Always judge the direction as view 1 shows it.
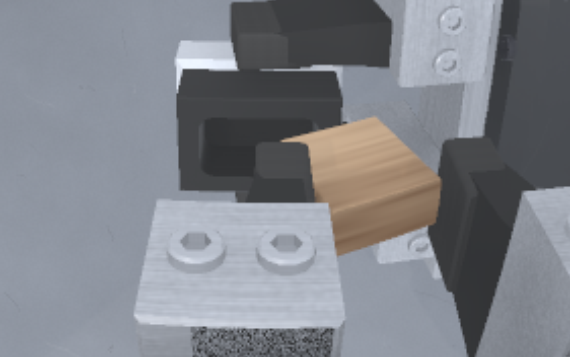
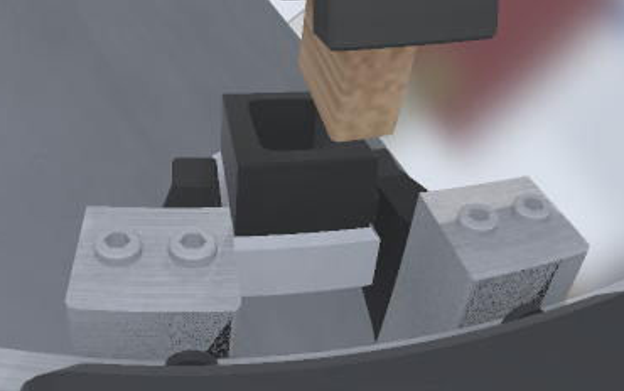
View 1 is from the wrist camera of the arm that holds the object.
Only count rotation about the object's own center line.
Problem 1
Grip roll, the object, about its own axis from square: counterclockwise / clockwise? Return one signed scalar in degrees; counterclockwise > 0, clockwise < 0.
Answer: 5
